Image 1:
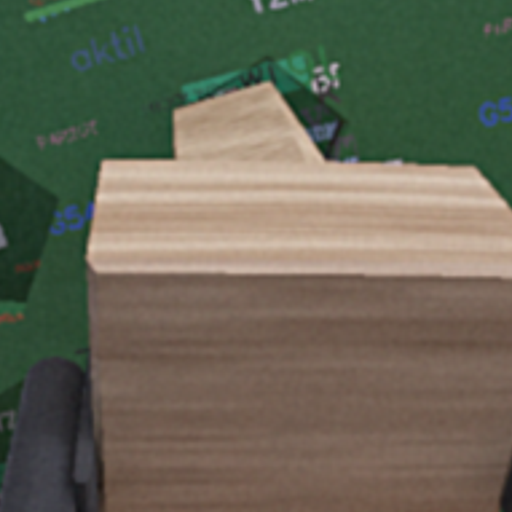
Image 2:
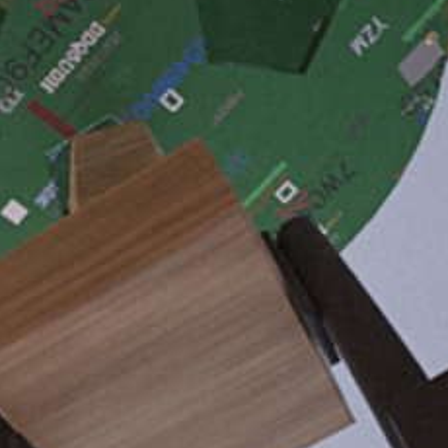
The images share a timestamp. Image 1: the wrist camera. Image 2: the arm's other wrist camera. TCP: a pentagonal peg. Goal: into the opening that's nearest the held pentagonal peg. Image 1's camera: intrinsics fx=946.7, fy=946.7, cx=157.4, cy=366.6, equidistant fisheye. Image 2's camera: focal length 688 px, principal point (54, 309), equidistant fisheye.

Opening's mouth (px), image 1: (261, 144)
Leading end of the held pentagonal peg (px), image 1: (241, 158)
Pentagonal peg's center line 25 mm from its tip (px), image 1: (252, 201)
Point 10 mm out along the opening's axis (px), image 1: (265, 158)
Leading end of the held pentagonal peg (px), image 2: (119, 172)
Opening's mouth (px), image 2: (104, 176)
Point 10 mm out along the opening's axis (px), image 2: (108, 188)
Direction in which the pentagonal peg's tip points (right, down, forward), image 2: [0.00, -0.52, 0.85]
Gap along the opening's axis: 6.7 mm
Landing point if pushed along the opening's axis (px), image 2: (116, 165)
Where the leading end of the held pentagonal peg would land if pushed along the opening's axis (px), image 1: (239, 149)
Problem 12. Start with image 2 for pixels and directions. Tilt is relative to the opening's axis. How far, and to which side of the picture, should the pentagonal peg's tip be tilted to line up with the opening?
2° to the left
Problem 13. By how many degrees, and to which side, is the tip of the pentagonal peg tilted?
2° to the right
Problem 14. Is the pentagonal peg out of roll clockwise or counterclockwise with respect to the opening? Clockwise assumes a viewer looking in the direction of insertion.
Clockwise
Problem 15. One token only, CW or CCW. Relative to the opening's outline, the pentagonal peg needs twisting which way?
CCW
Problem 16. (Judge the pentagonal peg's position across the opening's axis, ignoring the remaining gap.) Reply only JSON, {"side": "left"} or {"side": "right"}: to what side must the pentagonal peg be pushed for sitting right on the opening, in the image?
{"side": "left"}
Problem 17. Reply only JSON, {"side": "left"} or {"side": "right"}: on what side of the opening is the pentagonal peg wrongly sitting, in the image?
{"side": "right"}
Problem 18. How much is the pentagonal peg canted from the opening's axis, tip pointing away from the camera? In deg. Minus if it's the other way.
1
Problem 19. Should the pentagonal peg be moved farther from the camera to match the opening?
Yes
